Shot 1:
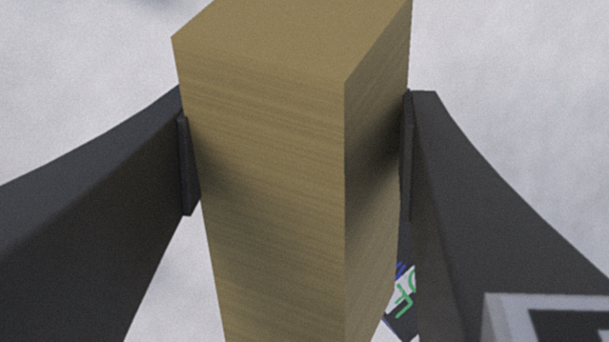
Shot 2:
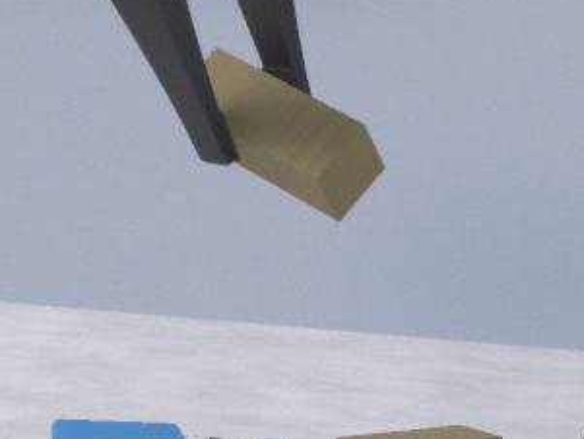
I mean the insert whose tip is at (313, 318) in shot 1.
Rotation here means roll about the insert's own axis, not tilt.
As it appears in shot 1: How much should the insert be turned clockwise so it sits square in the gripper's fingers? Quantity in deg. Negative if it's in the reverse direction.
-21
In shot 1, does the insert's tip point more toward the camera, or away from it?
away
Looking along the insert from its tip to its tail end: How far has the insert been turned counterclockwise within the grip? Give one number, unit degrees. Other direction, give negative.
+21
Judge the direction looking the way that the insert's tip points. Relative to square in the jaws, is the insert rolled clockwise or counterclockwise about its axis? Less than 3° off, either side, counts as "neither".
clockwise
